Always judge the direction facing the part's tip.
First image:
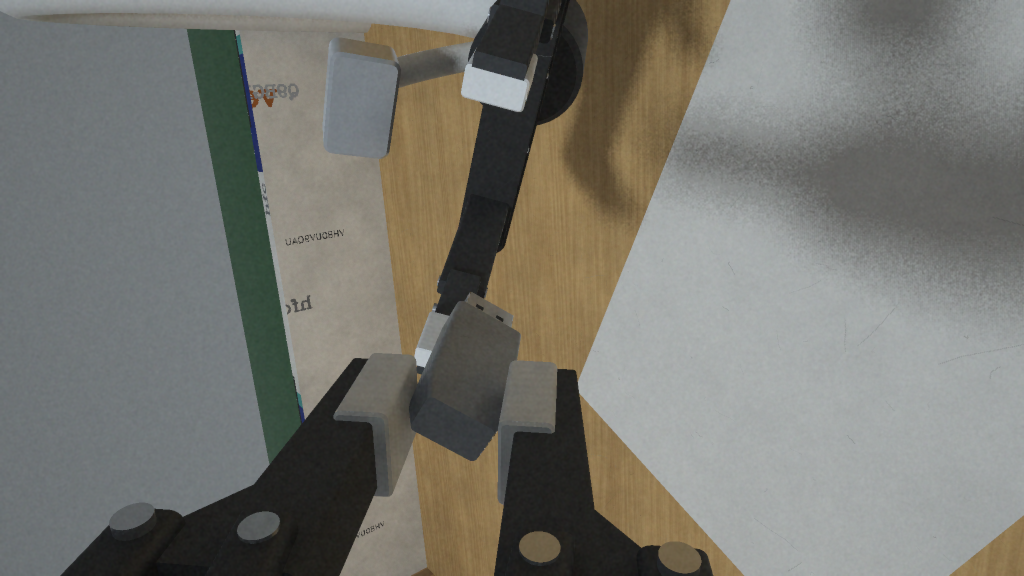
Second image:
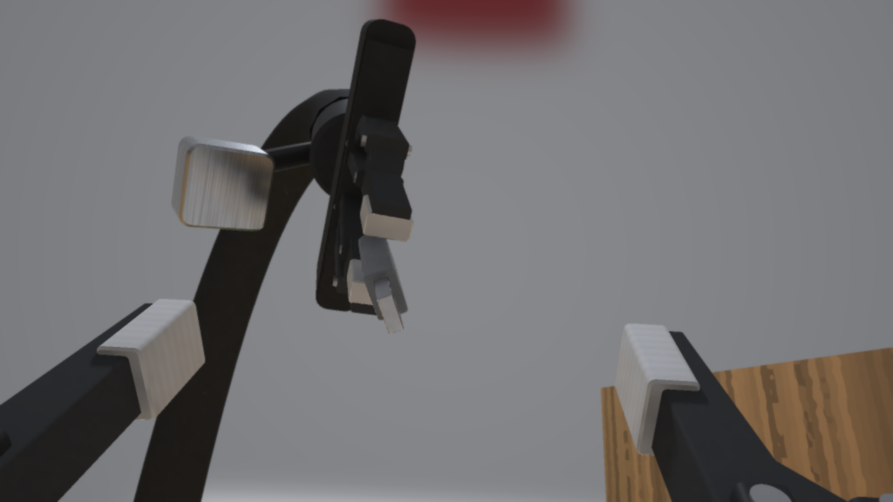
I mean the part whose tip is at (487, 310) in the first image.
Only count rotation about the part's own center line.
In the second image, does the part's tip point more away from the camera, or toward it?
toward
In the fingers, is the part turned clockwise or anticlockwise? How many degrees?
anticlockwise, 29 degrees
